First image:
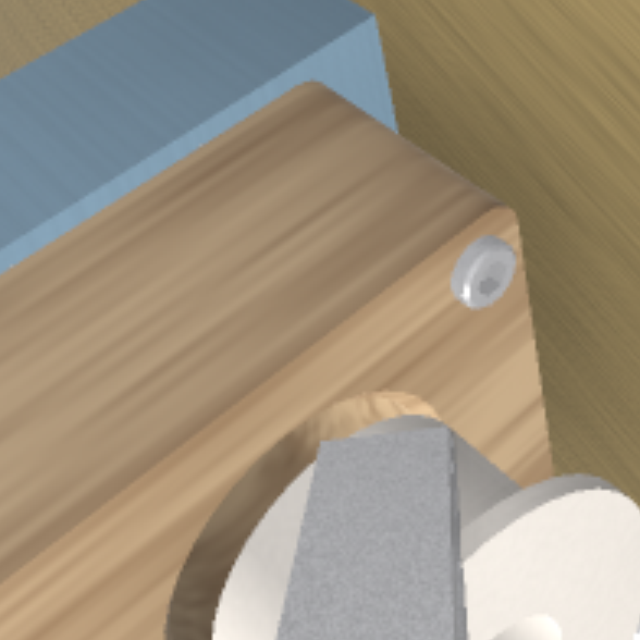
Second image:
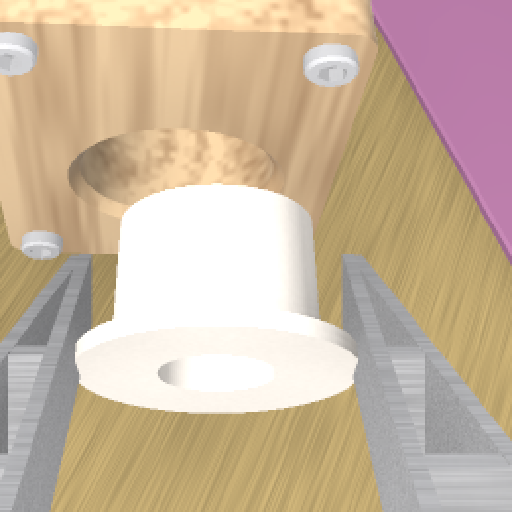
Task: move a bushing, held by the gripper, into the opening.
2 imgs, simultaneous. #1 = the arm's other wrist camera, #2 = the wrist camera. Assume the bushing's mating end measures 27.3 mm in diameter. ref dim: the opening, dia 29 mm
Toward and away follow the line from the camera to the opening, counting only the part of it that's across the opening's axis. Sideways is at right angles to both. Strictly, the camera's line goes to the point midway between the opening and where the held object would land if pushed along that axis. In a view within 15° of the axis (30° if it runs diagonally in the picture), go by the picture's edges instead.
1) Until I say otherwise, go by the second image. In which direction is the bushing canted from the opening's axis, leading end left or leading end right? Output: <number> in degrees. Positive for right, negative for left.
0
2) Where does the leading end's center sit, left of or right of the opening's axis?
Right
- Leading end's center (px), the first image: (347, 558)
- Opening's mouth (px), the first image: (317, 549)
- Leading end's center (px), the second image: (216, 226)
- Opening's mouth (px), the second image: (176, 181)
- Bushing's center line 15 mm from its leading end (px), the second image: (216, 345)
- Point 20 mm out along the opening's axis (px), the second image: (170, 331)
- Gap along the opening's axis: 6.6 mm
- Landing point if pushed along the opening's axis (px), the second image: (216, 181)
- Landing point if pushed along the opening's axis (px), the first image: (301, 512)
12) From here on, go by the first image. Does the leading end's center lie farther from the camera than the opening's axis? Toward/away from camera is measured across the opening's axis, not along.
No
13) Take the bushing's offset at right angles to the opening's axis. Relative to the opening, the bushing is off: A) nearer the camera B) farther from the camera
A
